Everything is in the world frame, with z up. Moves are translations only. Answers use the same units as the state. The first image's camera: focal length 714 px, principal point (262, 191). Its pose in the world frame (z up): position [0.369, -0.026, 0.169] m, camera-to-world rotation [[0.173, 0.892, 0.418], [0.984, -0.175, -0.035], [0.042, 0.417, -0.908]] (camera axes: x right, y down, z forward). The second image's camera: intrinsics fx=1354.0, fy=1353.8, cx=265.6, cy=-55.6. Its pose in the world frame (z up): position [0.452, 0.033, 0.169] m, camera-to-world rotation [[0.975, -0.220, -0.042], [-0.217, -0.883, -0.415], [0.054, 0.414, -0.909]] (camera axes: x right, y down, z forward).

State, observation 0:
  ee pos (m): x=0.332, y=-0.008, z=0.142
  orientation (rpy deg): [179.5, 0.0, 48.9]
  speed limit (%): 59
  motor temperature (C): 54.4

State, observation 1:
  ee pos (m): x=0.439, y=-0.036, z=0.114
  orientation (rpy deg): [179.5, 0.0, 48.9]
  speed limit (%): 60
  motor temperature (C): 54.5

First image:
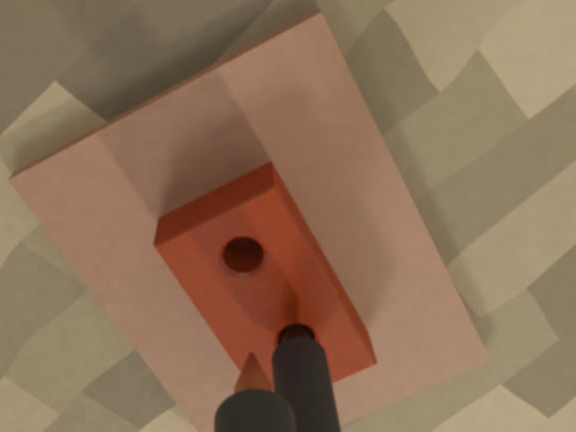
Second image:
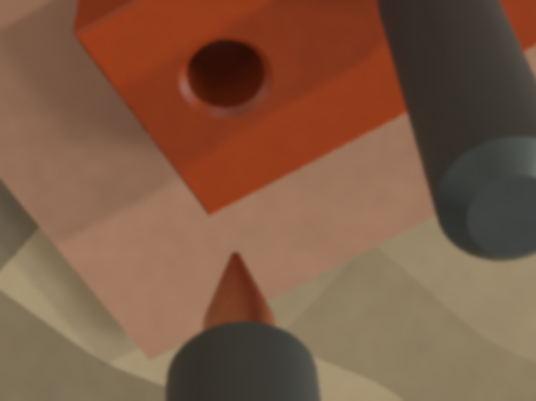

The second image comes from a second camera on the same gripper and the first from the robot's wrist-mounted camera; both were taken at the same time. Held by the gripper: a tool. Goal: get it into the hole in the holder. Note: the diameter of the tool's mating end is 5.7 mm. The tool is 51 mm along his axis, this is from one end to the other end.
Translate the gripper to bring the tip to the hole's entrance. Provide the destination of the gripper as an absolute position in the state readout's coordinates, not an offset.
x=0.439, y=-0.037, z=0.083
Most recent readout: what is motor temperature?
54.5 C
